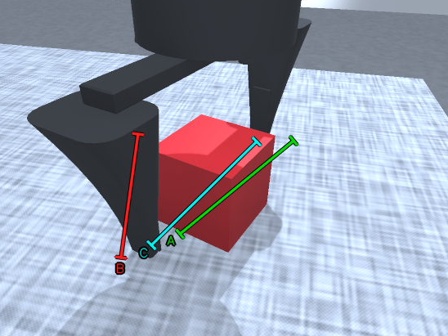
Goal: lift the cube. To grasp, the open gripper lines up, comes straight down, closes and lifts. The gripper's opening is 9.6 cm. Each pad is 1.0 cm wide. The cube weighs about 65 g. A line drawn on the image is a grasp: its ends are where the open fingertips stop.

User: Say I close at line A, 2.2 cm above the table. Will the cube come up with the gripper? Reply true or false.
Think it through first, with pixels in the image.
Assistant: Open fingertips: (180, 233) and (293, 140)
Way in: clear.
The fingers overlap it by 2.0 cm from their tips.
Width at the pads: 4.2 cm
Once gripped, the pads press on it head-on.
Weight: about 65 g
Center of mass: (213, 179), 1.4 cm horizontally from the middle of where it's gripped
The pads can hold that.
Answer: true
